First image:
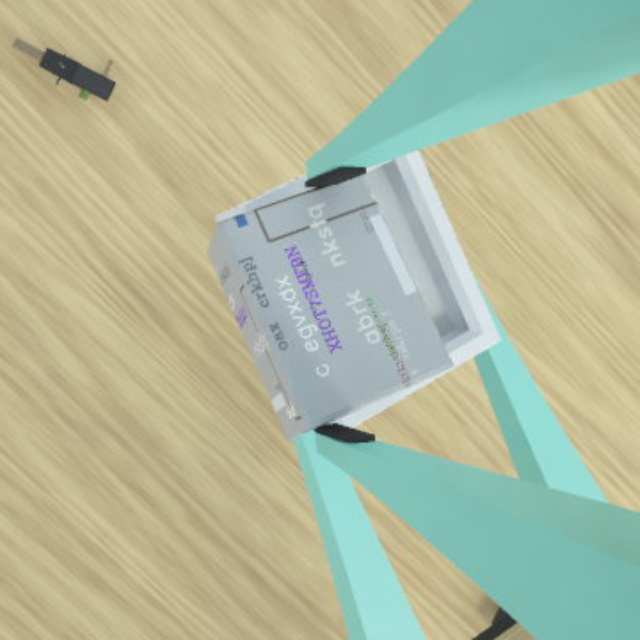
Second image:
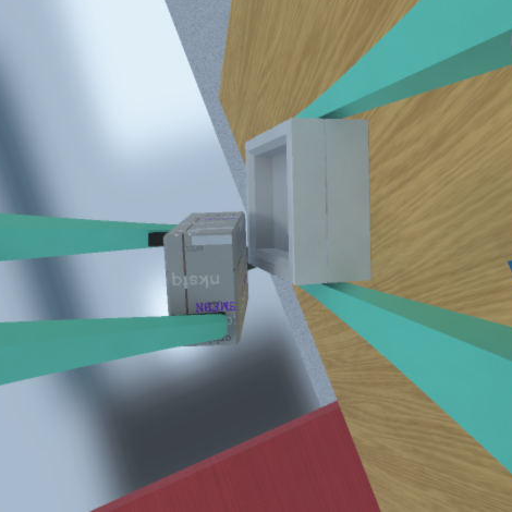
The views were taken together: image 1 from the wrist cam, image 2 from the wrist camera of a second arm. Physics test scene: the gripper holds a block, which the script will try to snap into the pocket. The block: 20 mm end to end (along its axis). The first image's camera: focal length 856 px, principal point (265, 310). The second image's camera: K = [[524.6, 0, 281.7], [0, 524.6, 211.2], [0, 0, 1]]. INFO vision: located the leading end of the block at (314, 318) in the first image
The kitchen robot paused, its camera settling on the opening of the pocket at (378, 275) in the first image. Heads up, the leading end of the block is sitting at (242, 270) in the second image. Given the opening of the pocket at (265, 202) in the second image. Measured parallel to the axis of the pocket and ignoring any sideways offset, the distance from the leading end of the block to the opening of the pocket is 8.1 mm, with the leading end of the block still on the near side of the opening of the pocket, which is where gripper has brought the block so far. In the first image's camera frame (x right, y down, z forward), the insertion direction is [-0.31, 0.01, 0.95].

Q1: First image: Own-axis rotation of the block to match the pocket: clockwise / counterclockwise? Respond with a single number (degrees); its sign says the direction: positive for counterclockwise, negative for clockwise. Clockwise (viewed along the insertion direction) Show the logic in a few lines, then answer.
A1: Across its leading end, its midline runs from (275, 233) to (353, 407)
Matched to the pocket, that would run from (266, 237) to (363, 402)
So it's rolled about 6° clockwise
=> 6

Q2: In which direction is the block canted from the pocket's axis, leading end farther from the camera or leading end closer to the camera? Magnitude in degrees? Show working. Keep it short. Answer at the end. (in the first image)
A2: Leading end at (314, 318)
20 mm back along its center line: (336, 293)
If it were straight, that would be at (351, 318)
The difference has a component of 11.2 px closer to the camera
At about 4.7 px/mm, that's 11.2 / 4.7 = 2.4 mm
Its tail end leans asin(2.4 / 20) = 7° that way, so its leading end points farther from the camera
=> 7 degrees farther

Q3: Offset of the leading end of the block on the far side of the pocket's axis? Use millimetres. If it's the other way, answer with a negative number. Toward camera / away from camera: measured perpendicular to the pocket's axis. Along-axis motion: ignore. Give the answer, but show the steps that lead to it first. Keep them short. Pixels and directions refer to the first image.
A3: The first image: leading end at (314, 318), pocket at (378, 275)
The second image: leading end at (242, 270), pocket at (265, 202)
Let g be the gap along the axis, d the offset away from the first image's camera, and s the offset downward in the first image
s ≈ 8.8 mm
In the first image it looks -14.9 mm out along the axis: 0.43 g + 0.9 d - 0.05 s = -14.9
In the second image it looks 7.8 mm out along the axis: 0.97 g - 0.1 d - 0.23 s = 7.8
Solving: g = 8.1 mm, d = -19.9 mm
=> -19.9

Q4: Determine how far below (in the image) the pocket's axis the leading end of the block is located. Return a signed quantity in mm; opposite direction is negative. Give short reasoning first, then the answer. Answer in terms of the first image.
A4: Leading end at (314, 318), pocket at (378, 275)
Gap along the axis ≈ 8.1 mm
Pushed straight in, it lands at (301, 318)
Its miss has a component of 38.1 px down in the image
Scale that way ≈ 4.32 px/mm
Offset = 38.1 / 4.32 = 8.8 mm
=> 8.8

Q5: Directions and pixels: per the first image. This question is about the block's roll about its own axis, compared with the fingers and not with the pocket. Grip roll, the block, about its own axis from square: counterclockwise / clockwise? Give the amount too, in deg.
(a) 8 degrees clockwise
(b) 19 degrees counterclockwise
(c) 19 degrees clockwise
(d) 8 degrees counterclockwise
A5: b

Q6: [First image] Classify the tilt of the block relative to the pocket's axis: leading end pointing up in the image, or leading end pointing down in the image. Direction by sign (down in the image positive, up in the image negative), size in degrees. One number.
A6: 15
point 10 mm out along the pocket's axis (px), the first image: (398, 273)
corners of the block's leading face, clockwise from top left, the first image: (212, 256), (336, 211), (415, 381), (289, 435)
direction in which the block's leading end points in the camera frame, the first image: [-0.17, 0.26, 0.95]
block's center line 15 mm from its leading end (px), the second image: (196, 271)
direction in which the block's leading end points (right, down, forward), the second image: [1.00, -0.03, 0.00]
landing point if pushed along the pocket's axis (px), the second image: (267, 268)
